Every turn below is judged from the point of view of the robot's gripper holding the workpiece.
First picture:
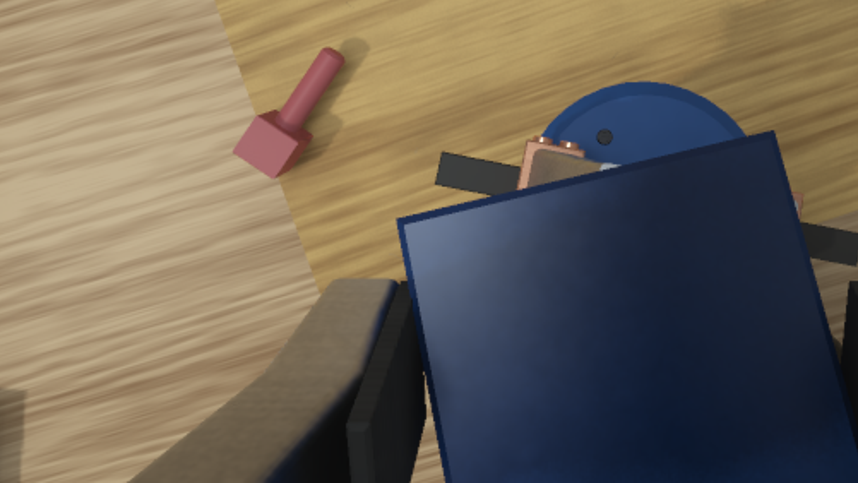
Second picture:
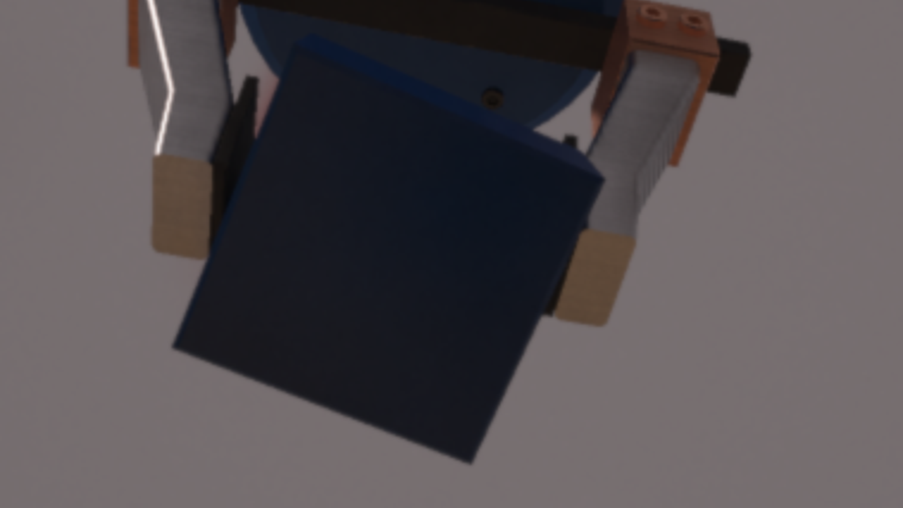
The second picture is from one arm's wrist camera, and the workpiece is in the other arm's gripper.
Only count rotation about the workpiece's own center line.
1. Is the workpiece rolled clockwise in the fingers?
no
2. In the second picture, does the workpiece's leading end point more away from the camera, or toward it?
toward
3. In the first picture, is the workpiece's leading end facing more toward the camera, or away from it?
away
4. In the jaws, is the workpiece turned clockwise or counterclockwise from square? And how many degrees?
13 deg counterclockwise
